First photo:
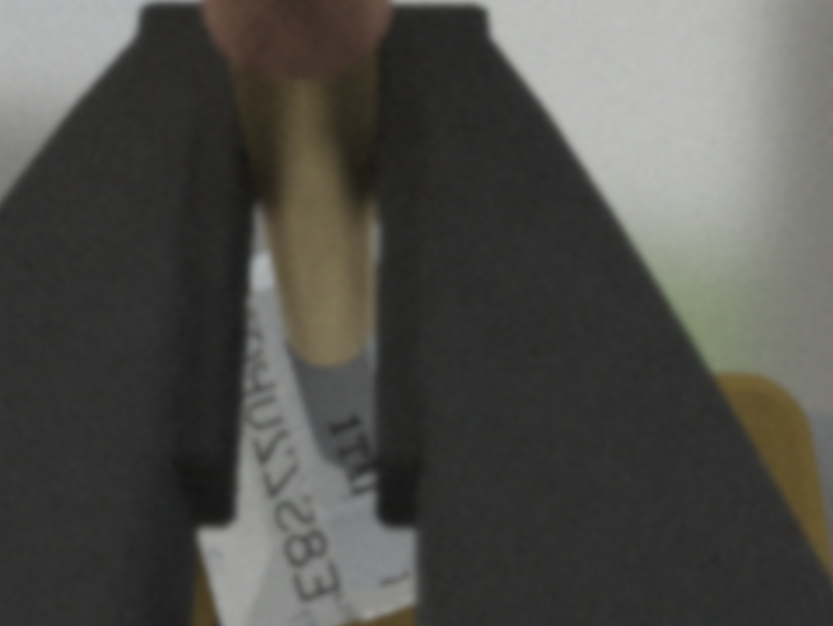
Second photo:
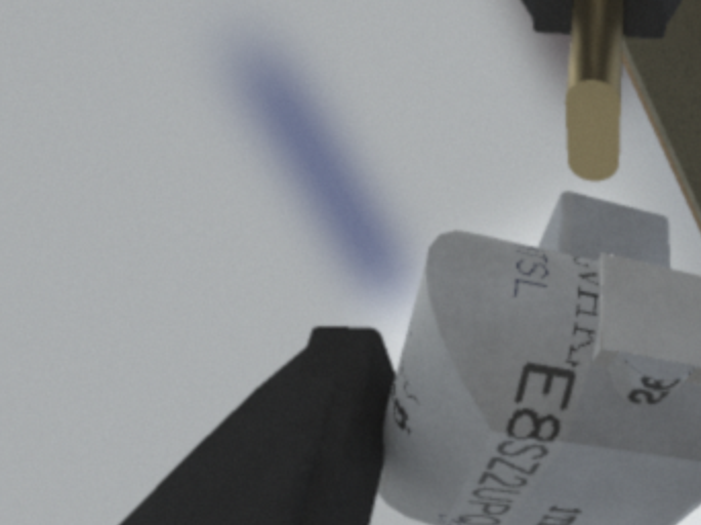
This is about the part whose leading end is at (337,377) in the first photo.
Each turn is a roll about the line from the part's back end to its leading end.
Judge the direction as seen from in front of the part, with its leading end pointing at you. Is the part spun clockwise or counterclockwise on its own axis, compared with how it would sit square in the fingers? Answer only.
counterclockwise
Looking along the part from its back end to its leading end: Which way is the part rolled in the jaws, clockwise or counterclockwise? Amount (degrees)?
clockwise, 19°
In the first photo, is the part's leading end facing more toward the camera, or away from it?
toward
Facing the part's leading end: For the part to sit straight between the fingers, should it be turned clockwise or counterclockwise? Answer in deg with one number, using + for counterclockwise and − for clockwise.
-19
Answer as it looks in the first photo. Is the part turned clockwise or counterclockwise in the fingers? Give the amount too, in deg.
counterclockwise, 19°
